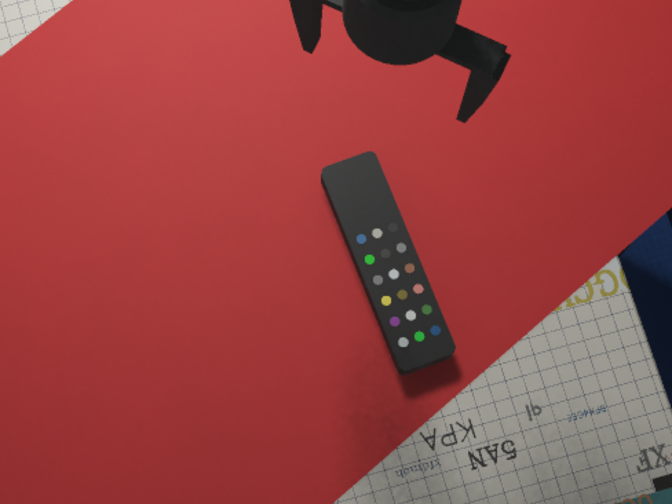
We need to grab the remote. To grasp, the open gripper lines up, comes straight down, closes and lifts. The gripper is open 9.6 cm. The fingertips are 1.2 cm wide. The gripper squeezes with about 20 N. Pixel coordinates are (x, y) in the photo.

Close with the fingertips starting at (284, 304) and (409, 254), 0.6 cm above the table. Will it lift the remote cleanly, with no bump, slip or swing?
No.
